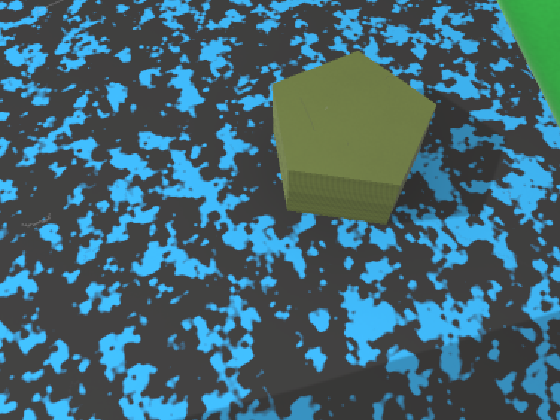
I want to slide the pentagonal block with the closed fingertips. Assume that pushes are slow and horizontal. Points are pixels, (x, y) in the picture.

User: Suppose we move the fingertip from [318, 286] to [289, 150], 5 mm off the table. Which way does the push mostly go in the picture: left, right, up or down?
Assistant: up

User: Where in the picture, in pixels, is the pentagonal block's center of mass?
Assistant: [346, 139]

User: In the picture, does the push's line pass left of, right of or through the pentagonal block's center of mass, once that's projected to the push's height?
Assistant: Left of it

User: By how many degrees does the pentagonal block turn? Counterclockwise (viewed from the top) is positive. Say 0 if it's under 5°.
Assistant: -48
